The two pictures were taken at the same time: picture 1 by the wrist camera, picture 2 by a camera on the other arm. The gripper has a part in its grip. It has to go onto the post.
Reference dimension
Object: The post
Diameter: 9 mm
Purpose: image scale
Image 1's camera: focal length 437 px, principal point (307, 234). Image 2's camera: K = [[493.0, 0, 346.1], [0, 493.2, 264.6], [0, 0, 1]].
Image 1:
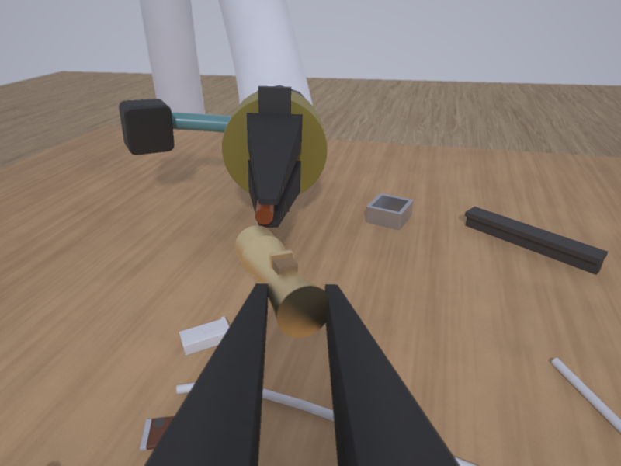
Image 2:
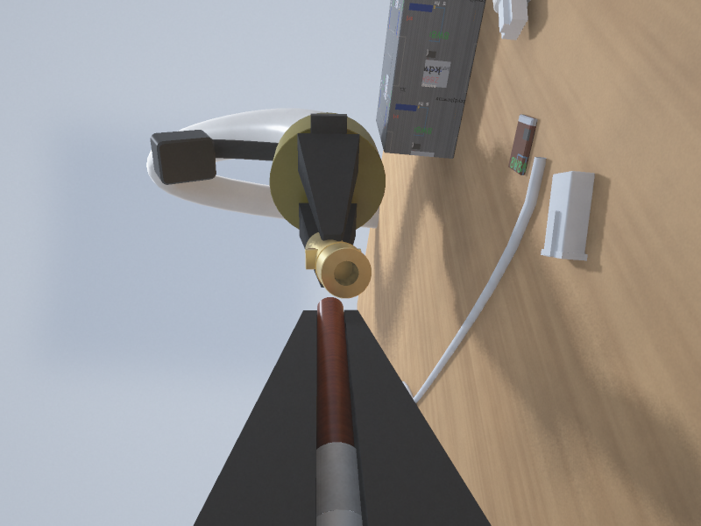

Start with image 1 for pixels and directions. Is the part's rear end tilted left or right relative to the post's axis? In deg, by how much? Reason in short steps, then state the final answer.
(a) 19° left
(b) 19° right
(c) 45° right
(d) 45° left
Leading end at (254, 244)
50 mm back along its center line: (291, 293)
If it were straight, that would be at (245, 310)
The difference has a component of 43.2 px right
At about 2.72 px/mm, that's 43.2 / 2.72 = 15.9 mm
Its rear end leans asin(15.9 / 50) = 19° that way, so its leading end points left
So: b
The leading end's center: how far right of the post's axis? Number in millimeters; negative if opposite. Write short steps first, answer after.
Leading end at (254, 244), post at (264, 216)
Gap along the axis ≈ 17.7 mm
Pushed straight on, it lands at (257, 227)
Its miss has a component of 5.1 px left
Scale that way ≈ 2.01 px/mm
Offset = 5.1 / 2.01 = 2.5 mm
So: -2.5
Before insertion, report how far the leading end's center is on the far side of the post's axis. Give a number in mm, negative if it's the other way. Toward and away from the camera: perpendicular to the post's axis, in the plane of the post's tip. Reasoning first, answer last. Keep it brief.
Image 1: leading end at (254, 244), post at (264, 216)
Image 2: leading end at (346, 273), post at (330, 308)
Let g be the gap along the axis, d the offset away from image 1's camera, and s the offset to the right in image 1
s ≈ -2.6 mm
In image 1 it looks 13.6 mm out along the axis: 0.43 g + 0.9 d + 0.01 s = 13.6
In image 2 it looks 12.5 mm out along the axis: 0.55 g + 0.08 d - 0.83 s = 12.5
Solving: g = 17.8 mm, d = 6.6 mm
So: 6.6
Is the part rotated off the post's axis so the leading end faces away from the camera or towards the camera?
Away
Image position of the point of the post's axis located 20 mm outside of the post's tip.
(261, 235)
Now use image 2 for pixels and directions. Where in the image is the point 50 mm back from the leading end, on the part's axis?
(328, 255)
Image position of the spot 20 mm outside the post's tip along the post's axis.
(329, 278)
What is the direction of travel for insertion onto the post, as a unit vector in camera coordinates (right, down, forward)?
[0.05, 0.48, -0.88]
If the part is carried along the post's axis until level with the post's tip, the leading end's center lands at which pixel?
(349, 299)
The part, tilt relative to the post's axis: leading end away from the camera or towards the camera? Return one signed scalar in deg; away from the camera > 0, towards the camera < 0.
-19
